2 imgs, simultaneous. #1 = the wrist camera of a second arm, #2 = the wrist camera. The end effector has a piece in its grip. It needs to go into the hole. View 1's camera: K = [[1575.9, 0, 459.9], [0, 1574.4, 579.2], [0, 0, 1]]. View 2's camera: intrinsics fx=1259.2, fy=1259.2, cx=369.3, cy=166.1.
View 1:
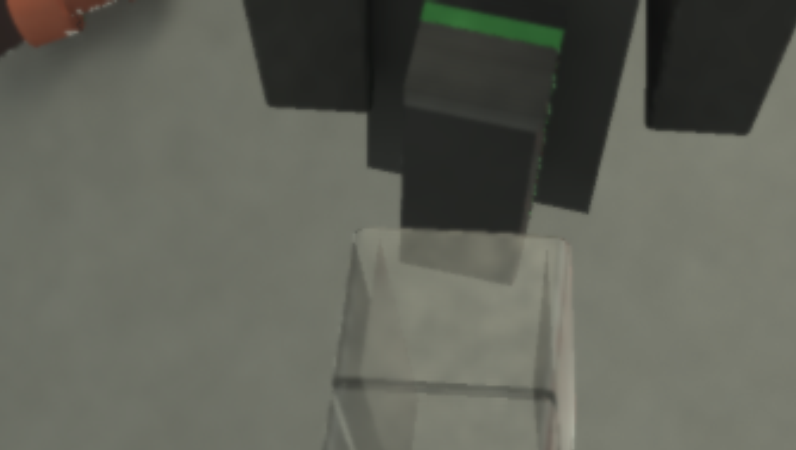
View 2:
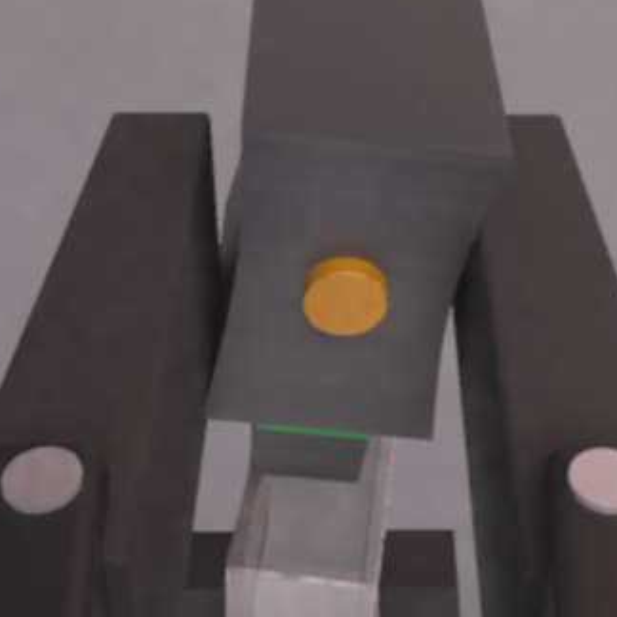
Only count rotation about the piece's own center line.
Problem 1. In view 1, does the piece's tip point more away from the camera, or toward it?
Toward
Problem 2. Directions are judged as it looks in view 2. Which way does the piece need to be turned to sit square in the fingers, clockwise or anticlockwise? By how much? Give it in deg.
Clockwise, 1°
